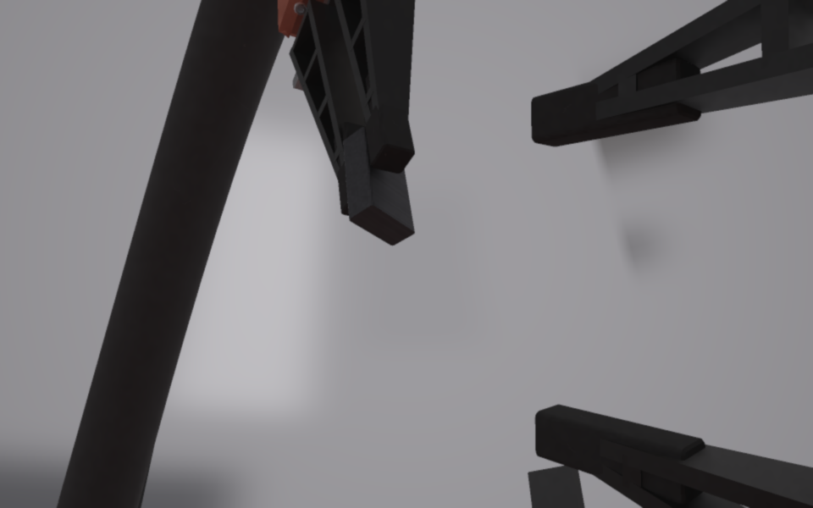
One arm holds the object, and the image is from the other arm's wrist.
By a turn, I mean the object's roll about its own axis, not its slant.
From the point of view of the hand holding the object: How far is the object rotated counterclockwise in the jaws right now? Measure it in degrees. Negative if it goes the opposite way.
24

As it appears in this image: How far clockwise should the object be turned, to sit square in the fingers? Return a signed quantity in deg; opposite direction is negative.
-24

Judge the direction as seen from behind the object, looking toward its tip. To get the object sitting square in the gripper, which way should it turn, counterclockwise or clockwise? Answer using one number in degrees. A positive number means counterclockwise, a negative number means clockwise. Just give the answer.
-24
